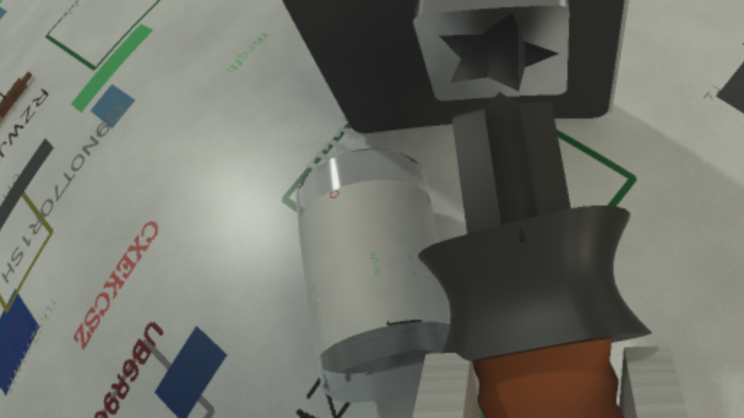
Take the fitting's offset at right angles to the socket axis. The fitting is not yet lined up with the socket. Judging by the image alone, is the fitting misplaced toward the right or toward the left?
Toward the right
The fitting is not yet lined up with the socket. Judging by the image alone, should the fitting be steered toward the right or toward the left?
Toward the left
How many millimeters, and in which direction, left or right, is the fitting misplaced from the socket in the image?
1.2 mm, right
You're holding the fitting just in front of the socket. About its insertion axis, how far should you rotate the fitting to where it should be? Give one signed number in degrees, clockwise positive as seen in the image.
+17°
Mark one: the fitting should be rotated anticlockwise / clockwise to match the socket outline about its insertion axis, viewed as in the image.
clockwise
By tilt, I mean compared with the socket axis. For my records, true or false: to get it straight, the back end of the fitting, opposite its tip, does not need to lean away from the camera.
True
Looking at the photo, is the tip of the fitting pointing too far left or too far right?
It's pointing too far left.
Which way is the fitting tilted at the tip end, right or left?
Left
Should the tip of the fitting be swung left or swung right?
It should be swung right.
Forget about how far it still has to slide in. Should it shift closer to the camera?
Yes
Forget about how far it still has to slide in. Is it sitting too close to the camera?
No
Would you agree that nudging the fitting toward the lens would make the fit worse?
No
